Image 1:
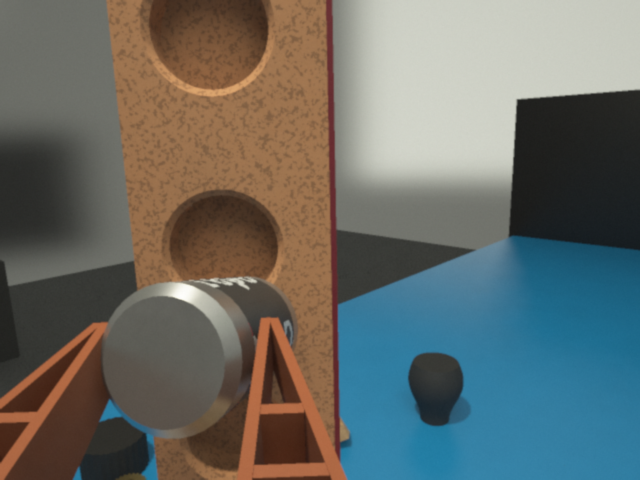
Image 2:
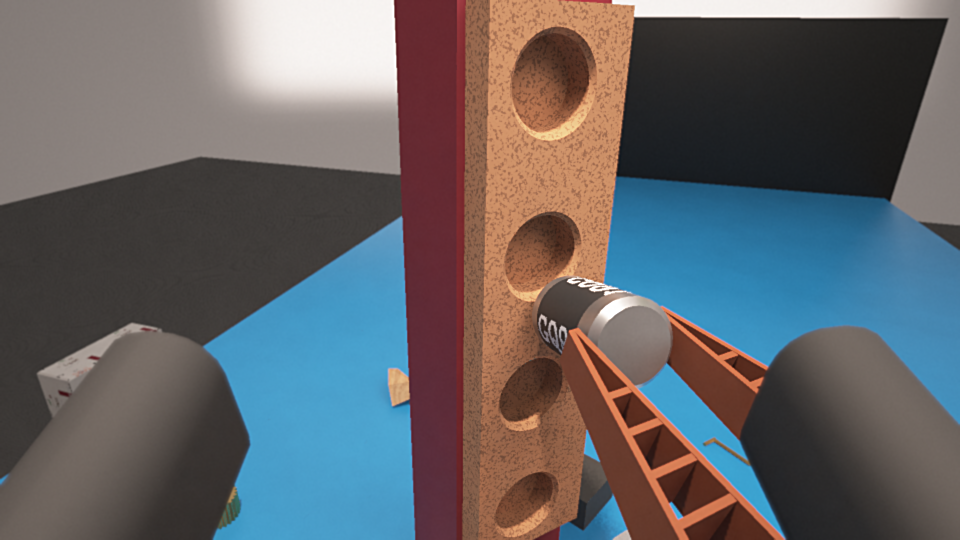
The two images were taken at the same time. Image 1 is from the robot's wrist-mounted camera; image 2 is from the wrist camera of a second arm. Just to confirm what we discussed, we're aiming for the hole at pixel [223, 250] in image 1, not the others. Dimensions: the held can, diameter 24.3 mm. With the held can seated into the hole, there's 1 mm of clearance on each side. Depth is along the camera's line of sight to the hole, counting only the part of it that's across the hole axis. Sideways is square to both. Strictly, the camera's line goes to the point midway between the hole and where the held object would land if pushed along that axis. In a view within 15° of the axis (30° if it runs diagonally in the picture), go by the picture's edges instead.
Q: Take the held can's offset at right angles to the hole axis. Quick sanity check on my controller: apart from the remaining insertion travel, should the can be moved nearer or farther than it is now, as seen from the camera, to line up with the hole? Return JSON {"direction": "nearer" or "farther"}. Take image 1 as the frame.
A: {"direction": "nearer"}
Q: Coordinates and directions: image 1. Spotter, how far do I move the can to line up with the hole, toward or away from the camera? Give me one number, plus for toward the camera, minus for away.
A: +14.2 mm
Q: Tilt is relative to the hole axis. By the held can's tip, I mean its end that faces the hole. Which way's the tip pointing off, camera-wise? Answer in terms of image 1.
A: Away from the camera.
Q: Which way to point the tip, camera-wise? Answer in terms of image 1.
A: Toward the camera.
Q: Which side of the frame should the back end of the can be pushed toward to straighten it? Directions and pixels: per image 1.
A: Right
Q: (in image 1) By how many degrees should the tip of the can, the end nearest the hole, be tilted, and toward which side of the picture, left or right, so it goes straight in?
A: 18° to the left
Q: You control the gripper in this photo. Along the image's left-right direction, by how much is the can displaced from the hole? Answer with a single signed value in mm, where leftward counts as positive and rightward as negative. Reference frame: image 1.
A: -12.4 mm
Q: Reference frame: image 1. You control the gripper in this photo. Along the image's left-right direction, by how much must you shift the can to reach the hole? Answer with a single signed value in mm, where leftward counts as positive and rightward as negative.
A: +12.4 mm
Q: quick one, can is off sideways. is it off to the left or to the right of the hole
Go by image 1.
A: to the right
